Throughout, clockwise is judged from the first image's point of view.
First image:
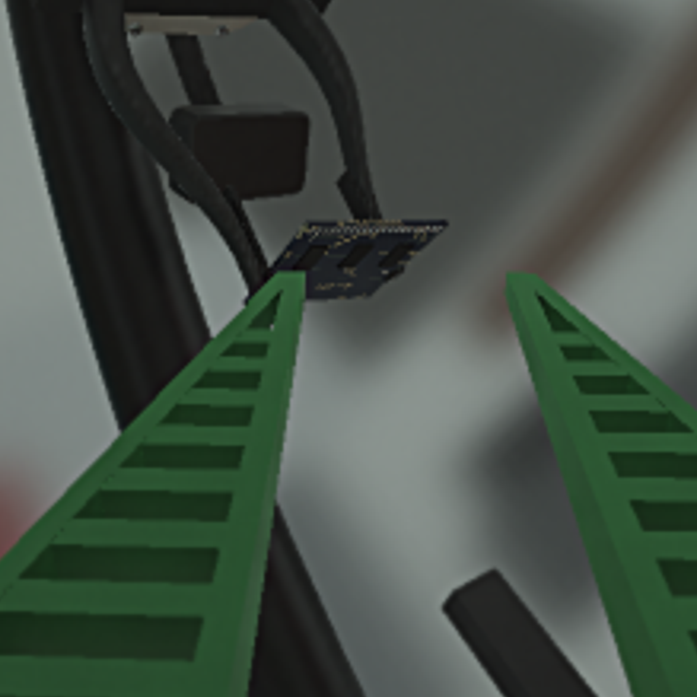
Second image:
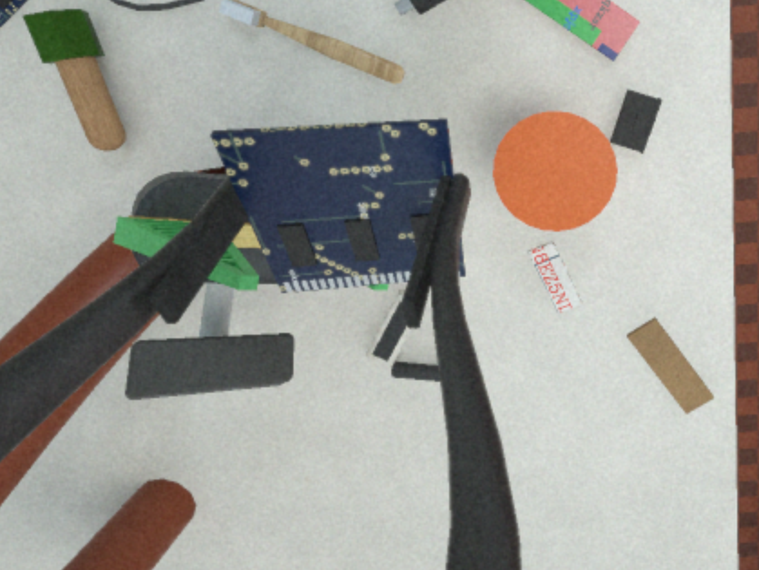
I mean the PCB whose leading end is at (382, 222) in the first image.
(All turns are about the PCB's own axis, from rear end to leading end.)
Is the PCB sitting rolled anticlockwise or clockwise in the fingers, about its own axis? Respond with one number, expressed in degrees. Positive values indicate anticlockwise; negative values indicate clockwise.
-10
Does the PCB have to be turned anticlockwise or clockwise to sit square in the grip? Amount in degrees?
Anticlockwise, 10°
